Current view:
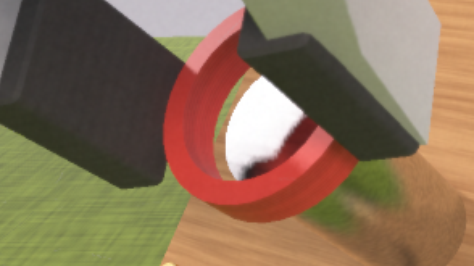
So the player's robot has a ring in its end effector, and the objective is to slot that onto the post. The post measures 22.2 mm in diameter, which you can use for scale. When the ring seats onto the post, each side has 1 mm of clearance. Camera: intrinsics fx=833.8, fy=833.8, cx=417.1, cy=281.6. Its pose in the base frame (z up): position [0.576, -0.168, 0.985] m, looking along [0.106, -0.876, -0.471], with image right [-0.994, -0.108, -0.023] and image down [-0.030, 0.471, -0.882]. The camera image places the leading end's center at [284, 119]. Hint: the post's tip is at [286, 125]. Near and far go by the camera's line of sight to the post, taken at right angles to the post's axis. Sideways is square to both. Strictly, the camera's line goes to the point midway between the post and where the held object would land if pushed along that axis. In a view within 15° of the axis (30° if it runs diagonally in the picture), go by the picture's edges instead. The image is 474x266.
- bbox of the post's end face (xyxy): [225, 58, 350, 193]
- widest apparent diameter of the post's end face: 149 px
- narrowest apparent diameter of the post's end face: 108 px
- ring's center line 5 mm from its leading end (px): [262, 101]
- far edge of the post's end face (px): [246, 92]
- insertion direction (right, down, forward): [0.43, 0.30, 0.85]
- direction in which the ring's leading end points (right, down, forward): [0.43, 0.30, 0.85]
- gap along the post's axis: 7 mm
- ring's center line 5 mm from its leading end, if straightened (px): [262, 101]
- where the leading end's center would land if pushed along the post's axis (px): [310, 141]
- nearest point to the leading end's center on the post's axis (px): [259, 103]
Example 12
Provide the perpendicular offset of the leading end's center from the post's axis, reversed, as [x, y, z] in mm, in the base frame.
[4.5, -3.7, 1.2]
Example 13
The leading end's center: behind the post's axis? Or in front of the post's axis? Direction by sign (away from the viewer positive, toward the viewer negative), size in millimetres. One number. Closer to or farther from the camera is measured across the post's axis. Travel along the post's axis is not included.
-6
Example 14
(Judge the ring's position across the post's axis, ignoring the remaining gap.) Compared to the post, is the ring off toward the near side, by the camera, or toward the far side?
Toward the near side, 6 mm.
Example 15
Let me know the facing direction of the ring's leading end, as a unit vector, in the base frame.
[-0.35, -0.65, -0.68]
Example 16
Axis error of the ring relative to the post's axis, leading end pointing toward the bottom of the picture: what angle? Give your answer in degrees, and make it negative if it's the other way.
0
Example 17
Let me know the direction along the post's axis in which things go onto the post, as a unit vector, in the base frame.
[-0.35, -0.65, -0.68]
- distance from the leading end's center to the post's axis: 6 mm
